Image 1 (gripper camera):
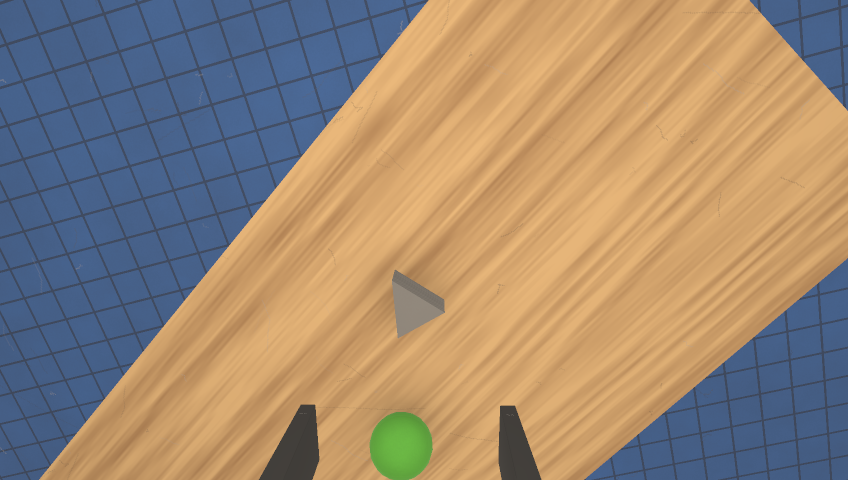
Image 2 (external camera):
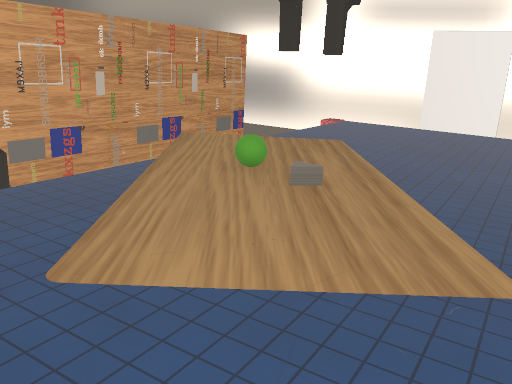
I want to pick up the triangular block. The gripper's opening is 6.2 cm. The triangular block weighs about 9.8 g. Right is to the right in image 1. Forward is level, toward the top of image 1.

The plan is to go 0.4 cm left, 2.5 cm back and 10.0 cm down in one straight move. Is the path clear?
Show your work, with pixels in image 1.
Path of the gripper's tip: (407, 433) to (411, 356)
Height above the table: 13.5 cm to 3.5 cm
Nothing is in the way.
Answer: Yes
